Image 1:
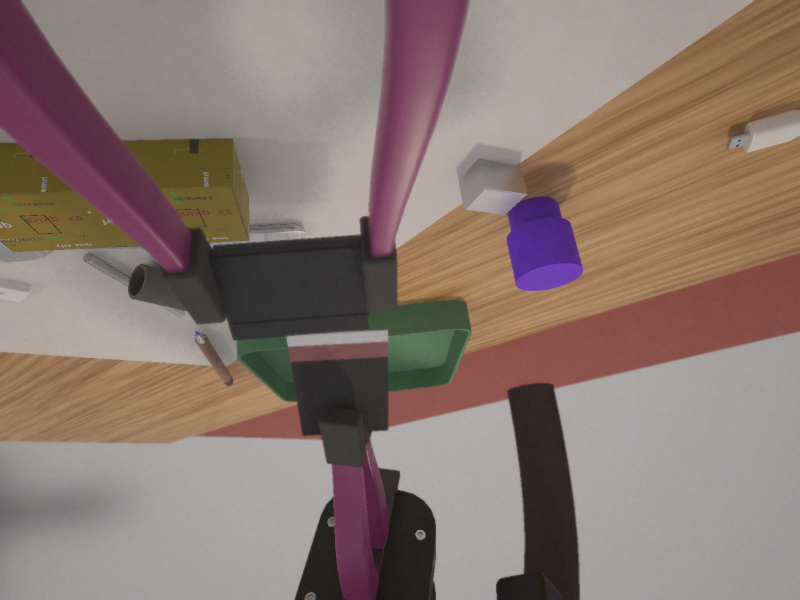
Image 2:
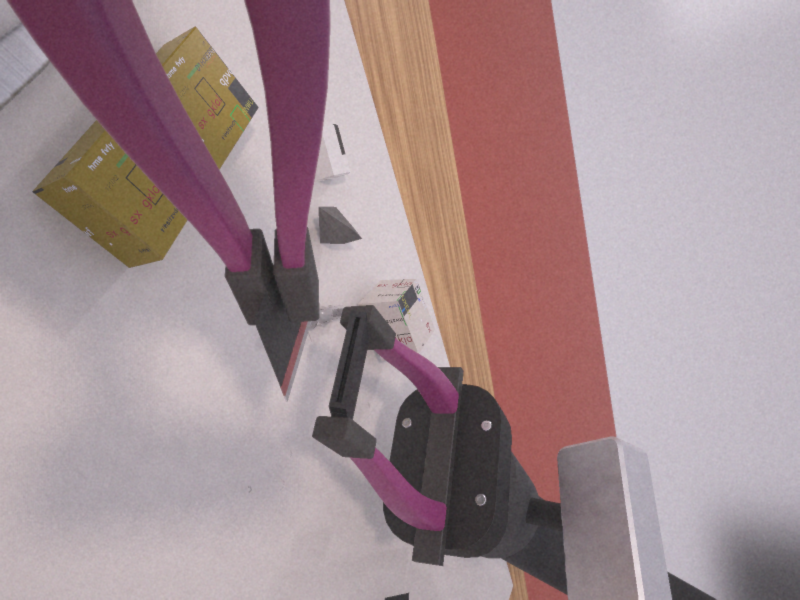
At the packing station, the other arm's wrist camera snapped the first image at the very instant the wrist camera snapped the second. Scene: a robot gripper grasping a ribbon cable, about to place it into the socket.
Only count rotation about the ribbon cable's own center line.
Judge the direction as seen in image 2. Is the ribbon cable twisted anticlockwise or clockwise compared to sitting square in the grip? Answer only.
clockwise
